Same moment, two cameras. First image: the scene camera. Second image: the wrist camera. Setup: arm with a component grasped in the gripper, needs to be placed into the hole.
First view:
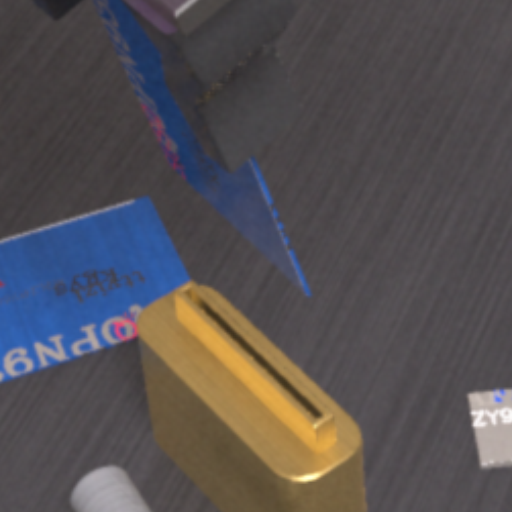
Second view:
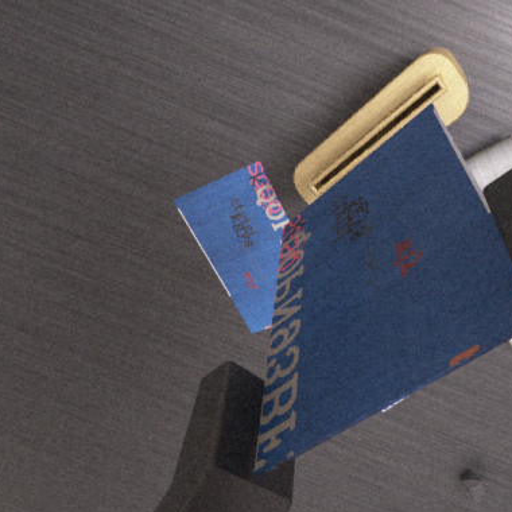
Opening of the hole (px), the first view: [250, 349]
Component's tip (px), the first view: [238, 228]
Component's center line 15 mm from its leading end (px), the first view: [221, 191]
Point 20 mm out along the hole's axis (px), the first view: [244, 290]
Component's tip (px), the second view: [352, 170]
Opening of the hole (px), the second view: [372, 141]
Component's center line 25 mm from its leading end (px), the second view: [357, 212]
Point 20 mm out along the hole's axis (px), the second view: [363, 154]
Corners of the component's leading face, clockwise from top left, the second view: [286, 223], [427, 105], [429, 108], [288, 225]
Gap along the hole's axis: 40.3 mm
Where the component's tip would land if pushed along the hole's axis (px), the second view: [372, 141]
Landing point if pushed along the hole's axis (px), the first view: [251, 349]

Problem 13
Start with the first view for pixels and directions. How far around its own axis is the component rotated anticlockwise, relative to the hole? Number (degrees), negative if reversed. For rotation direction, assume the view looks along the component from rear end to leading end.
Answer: -0.1

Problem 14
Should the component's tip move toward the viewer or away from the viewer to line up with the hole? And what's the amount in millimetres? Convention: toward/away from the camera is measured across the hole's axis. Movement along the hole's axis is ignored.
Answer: 0.0 mm

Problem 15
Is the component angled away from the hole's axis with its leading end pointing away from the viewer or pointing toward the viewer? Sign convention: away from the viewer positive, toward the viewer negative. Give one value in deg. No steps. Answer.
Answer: 11.1

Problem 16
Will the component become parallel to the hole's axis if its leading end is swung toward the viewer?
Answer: Yes

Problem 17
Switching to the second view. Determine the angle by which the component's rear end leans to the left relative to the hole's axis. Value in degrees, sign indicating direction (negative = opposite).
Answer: -12.5

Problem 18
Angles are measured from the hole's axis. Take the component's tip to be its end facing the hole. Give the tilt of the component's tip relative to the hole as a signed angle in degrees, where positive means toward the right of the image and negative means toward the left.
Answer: -12.5°
